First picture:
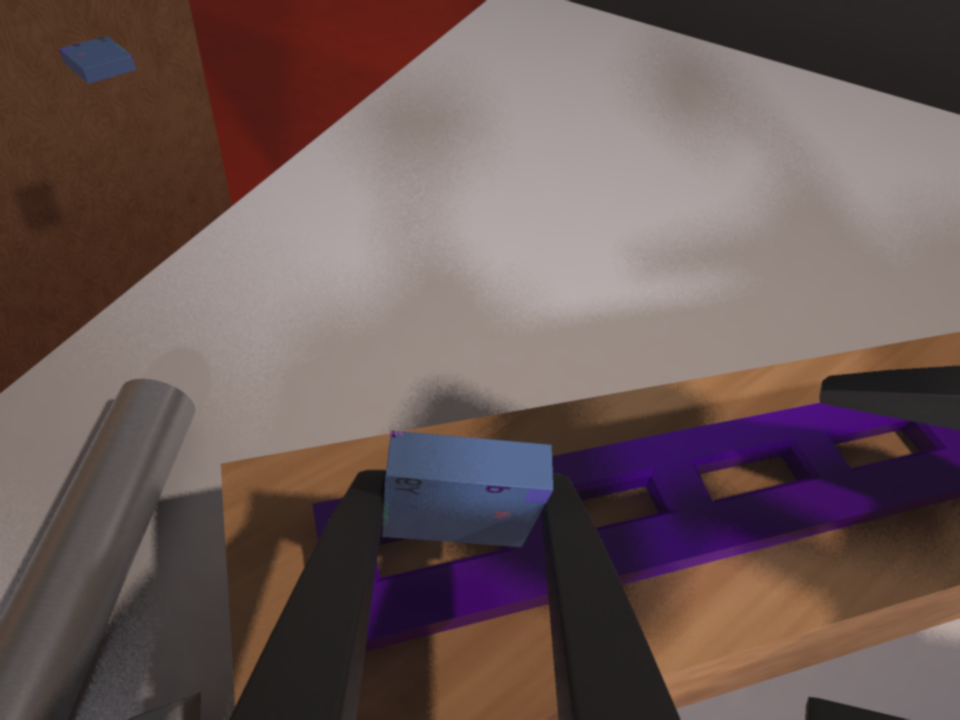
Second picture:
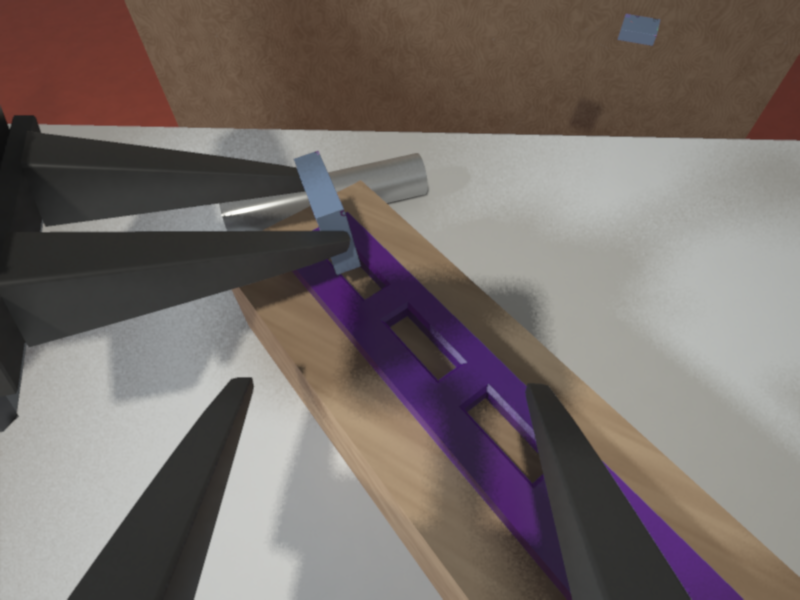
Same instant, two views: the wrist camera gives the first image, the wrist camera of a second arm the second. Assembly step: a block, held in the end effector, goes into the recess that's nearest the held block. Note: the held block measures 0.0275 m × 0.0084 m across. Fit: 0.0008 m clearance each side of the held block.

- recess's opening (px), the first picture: (440, 539)
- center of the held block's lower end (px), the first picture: (453, 521)
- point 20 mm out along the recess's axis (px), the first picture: (446, 495)
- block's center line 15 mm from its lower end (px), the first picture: (462, 491)
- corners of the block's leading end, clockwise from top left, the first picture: (387, 496), (520, 507), (521, 547), (382, 536)
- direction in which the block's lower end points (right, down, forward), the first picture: [-0.13, 0.56, 0.82]
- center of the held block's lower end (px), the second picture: (337, 241)
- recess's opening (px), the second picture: (352, 266)
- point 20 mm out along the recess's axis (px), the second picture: (347, 230)
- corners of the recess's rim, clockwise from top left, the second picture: (321, 250), (342, 238), (386, 283), (364, 297)
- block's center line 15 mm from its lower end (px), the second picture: (327, 212)
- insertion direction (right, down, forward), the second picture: [0.02, 0.59, 0.81]
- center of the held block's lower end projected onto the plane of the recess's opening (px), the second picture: (342, 273)
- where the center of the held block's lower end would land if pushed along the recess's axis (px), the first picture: (447, 559)

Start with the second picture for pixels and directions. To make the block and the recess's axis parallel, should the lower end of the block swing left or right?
left

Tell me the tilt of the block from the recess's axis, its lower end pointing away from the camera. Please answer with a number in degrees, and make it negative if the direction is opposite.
2.9

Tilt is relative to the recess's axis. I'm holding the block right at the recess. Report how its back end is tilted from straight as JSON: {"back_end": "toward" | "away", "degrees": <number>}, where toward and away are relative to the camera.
{"back_end": "toward", "degrees": 2.9}

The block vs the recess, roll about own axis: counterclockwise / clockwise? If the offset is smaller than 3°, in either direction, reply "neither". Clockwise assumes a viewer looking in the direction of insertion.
clockwise

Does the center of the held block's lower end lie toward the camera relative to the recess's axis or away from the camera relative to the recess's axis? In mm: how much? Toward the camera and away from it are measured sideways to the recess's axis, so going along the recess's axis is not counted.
2.7 mm toward

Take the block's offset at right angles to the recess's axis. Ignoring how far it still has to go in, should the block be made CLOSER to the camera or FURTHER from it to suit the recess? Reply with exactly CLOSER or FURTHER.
FURTHER
